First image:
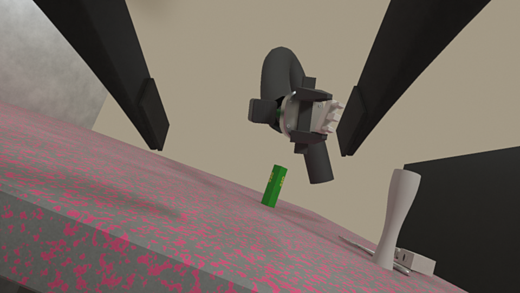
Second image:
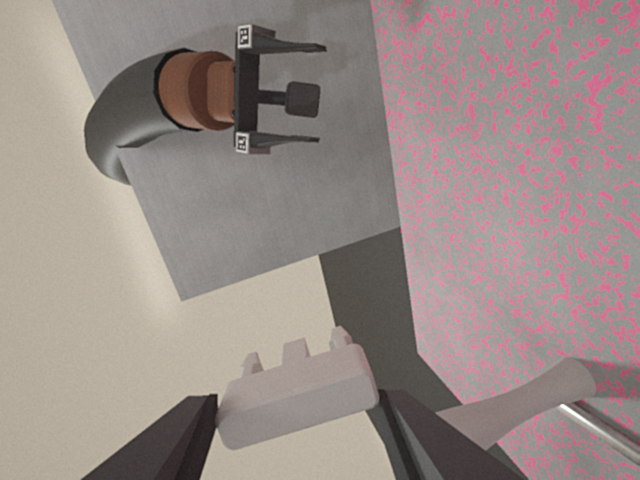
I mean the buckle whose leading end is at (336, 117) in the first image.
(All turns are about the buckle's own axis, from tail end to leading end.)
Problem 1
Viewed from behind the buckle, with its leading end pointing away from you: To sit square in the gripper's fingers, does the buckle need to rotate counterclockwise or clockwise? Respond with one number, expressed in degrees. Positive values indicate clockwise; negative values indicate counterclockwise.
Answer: 17
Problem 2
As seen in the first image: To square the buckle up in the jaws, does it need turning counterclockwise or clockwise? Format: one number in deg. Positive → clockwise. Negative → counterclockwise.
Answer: -17
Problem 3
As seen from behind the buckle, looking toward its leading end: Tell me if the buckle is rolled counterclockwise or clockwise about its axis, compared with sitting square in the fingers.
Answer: Counterclockwise
